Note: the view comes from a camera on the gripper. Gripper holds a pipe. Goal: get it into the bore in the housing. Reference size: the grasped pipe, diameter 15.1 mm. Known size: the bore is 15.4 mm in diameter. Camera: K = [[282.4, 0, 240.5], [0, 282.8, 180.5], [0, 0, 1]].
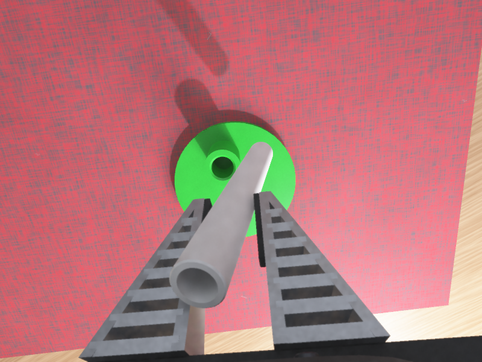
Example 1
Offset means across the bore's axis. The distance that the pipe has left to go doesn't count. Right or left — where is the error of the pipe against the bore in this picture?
Right
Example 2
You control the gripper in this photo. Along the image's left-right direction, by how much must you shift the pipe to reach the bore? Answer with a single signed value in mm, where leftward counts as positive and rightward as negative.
+25.2 mm
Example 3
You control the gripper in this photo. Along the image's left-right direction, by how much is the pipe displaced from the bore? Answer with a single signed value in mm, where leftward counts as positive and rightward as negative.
-25.2 mm
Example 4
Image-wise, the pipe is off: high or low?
High
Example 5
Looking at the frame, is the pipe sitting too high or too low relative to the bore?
Too high
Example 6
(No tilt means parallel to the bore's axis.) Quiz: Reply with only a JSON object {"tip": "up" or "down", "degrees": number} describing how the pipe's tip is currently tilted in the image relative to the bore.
{"tip": "up", "degrees": 4}
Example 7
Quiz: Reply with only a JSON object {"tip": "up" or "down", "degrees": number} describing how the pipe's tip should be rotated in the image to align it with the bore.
{"tip": "down", "degrees": 4}
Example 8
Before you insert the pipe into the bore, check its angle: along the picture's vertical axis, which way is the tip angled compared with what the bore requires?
Up
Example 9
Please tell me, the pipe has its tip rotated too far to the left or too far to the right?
Too far to the right.
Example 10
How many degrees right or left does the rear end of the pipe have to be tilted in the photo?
13° right.
